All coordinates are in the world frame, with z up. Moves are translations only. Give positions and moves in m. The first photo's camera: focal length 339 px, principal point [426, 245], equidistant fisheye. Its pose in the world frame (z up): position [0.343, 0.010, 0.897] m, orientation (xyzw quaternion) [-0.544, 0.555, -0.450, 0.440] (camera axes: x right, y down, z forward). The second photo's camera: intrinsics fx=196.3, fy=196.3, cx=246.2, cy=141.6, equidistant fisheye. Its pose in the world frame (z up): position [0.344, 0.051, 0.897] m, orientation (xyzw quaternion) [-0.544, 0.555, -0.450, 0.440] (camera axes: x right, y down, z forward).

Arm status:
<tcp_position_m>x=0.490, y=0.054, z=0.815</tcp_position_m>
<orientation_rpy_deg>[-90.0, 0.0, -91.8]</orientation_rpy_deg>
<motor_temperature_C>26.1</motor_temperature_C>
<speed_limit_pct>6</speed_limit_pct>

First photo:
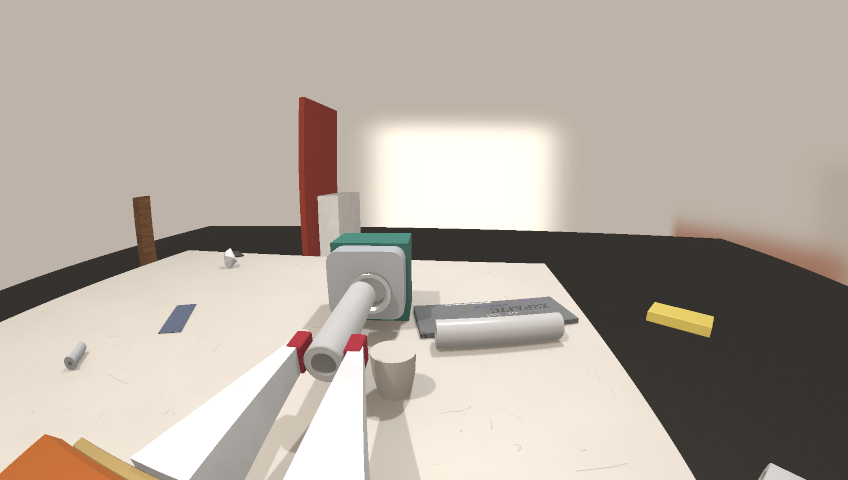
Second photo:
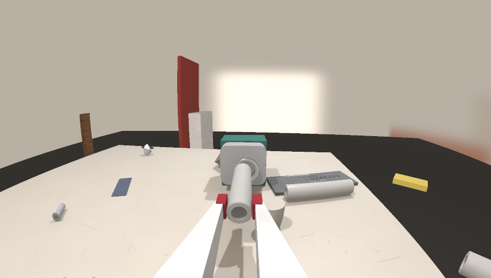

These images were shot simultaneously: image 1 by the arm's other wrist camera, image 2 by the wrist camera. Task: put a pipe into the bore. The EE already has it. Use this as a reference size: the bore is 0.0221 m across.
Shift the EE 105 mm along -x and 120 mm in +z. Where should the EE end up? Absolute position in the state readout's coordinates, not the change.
x=0.385, y=0.054, z=0.935

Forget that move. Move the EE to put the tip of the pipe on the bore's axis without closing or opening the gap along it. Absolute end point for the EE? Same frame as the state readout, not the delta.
x=0.490, y=0.050, z=0.812
